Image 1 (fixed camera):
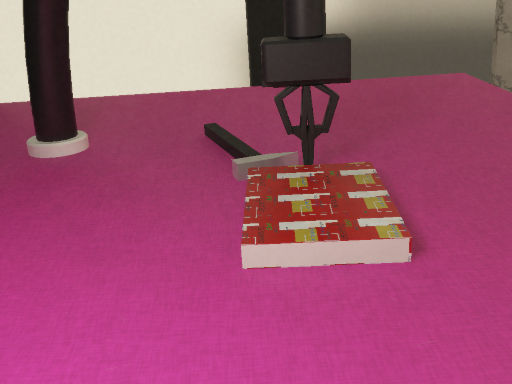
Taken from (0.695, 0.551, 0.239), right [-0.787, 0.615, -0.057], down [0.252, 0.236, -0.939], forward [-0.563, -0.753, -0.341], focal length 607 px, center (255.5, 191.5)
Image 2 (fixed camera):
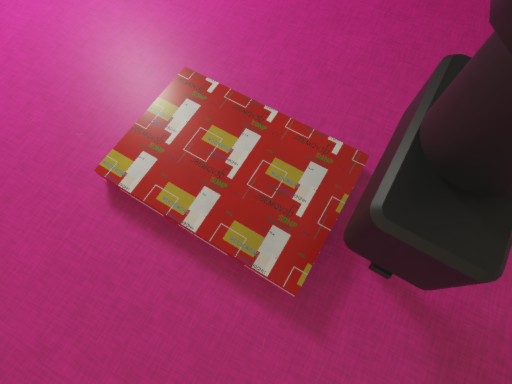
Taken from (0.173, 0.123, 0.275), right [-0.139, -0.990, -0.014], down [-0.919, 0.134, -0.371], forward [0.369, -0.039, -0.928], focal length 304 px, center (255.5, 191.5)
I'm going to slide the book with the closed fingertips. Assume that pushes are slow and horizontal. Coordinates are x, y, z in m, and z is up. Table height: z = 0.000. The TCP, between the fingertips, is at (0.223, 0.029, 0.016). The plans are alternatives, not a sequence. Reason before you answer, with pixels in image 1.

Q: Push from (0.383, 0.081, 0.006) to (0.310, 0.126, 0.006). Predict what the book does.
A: Center of mass: (316, 207)
Path: (225, 220) to (309, 213)
Looking along the push, its line passes 0.001 m left of the center of mass.
That leaves almost no lever to turn it.
Answer: It slides along with almost no turn.

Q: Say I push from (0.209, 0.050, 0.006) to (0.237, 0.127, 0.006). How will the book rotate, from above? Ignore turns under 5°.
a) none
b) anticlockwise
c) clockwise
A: Center of mass: (316, 207)
Path: (328, 173) to (360, 194)
Looking along the push, its line passes 0.062 m left of the center of mass.
Pushing on the left turns it clockwise.
Answer: c

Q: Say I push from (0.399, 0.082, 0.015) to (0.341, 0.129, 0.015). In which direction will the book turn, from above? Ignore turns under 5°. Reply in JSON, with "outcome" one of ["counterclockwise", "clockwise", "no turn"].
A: Center of mass: (316, 207)
Path: (212, 217) to (288, 213)
Looking along the push, its line passes 0.022 m right of the center of mass.
Pushing on the right turns it counterclockwise.
Answer: {"outcome": "counterclockwise"}
